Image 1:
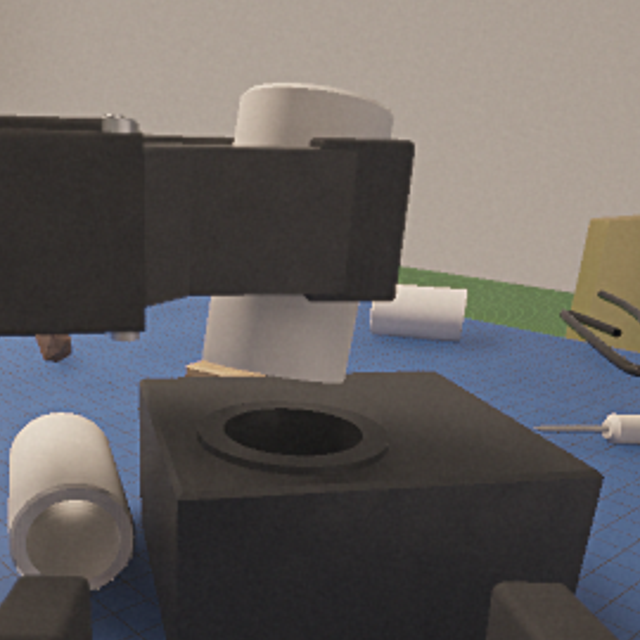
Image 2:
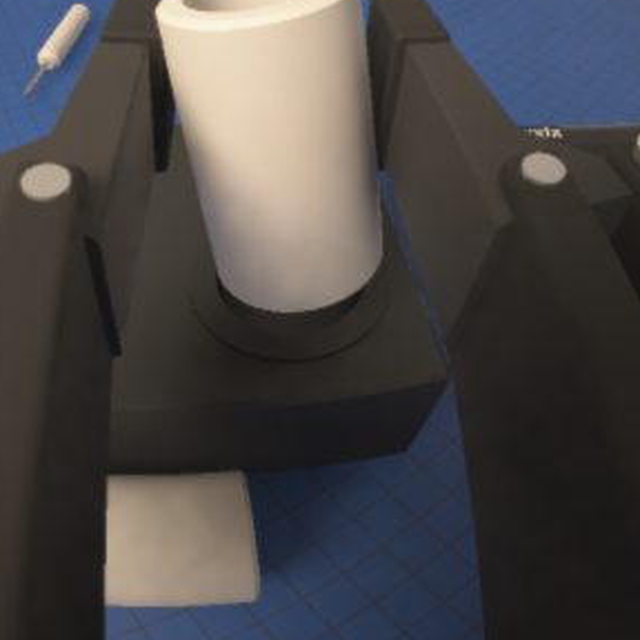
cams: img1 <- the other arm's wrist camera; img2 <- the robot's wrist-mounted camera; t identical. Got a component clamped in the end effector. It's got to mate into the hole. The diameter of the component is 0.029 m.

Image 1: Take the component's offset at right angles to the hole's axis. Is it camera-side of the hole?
Yes.
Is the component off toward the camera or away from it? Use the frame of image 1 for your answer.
toward
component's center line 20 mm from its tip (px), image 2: (285, 162)
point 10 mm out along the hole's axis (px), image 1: (295, 384)
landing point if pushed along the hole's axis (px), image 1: (269, 431)
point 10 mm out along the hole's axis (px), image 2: (293, 243)
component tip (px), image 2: (299, 252)
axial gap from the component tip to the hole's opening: 13.4 mm
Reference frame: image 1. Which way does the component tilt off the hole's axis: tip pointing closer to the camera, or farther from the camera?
closer
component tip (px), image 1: (272, 369)
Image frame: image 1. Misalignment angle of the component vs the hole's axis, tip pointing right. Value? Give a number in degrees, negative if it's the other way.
-6
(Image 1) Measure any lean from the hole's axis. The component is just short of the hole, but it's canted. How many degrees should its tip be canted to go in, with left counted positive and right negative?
-6°
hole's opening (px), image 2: (290, 274)
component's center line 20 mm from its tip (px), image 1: (289, 268)
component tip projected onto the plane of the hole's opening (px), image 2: (295, 294)
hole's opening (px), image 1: (292, 430)
